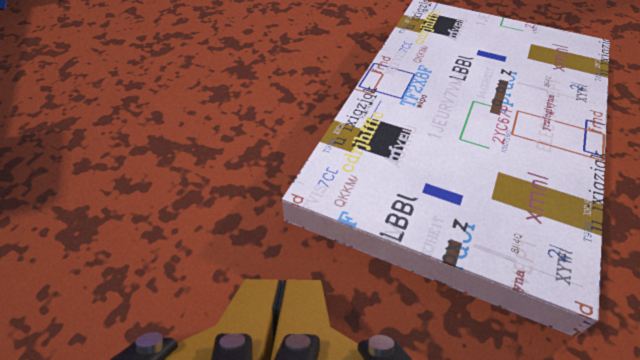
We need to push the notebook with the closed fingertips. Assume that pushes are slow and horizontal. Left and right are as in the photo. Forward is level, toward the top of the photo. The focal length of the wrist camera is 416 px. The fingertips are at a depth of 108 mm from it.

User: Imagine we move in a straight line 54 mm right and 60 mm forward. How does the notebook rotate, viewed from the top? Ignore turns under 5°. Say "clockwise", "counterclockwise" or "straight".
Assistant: straight
